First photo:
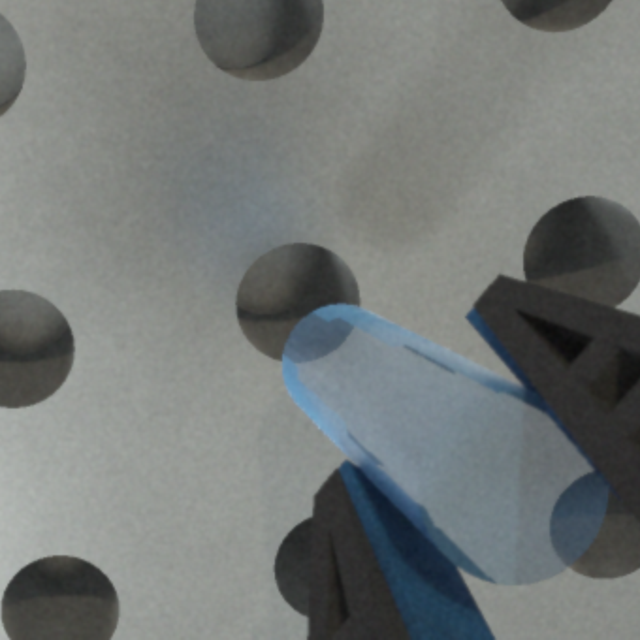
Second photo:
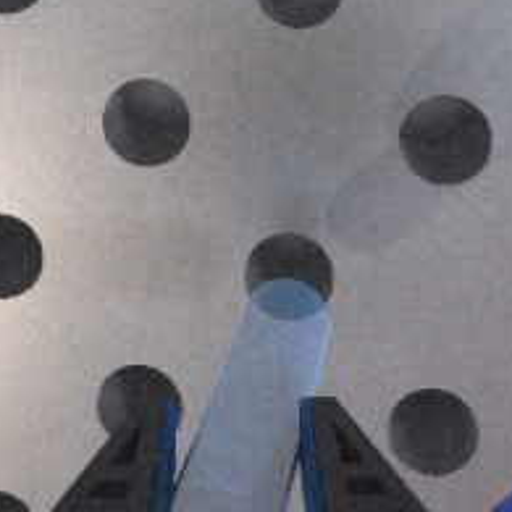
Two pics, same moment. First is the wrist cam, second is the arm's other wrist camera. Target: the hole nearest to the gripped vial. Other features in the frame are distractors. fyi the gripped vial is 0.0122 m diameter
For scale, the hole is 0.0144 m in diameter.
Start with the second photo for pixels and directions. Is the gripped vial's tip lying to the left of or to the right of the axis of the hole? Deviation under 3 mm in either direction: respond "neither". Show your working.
Tip at (289, 314), hole at (288, 276)
Gap along the axis ≈ 14.3 mm
Pushed straight in, it lands at (293, 266)
Its miss has a component of 3.9 px to the right
Scale that way ≈ 6.3 px/mm
Offset = 3.9 / 6.3 = 0.6 mm
=> neither

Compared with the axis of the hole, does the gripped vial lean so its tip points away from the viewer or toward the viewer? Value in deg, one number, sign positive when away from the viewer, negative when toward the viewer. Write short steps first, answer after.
If it were straight, the gripped vial would be seen about 29° from end-on
It's seen about 35° from end-on
Its back end leans 35 - 29 = 6° away from the viewer, so its tip points toward the viewer
=> -6

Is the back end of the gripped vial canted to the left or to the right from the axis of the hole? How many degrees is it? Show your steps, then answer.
Tip at (289, 314)
30 mm back along its center line: (238, 474)
If it were straight, that would be at (277, 458)
The difference has a component of 37.9 px to the left
At about 9.04 px/mm, that's 37.9 / 9.04 = 4.2 mm
Its back end leans asin(4.2 / 30) = 8° that way, so its tip points to the right
=> left, 8°

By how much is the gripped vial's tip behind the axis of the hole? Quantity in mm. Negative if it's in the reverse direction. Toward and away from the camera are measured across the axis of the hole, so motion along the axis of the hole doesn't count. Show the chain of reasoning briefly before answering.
The second photo: tip at (289, 314), hole at (288, 276)
The first photo: tip at (339, 362), hole at (298, 303)
Let g be the gap along the axis, d the offset away from the second photo's camera, and s the offset to the right in the second photo
s ≈ 0.6 mm
In the second photo it looks 4.9 mm out along the axis: 0.45 g + 0.89 d = 4.9
In the first photo it looks 7.1 mm out along the axis: 0.37 g - 0.9 d + 0.24 s = 7.1
Solving: g = 14.4 mm, d = -1.8 mm
=> -1.8
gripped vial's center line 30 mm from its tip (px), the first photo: (456, 447)
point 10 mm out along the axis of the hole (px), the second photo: (285, 310)
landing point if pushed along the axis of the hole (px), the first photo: (306, 316)
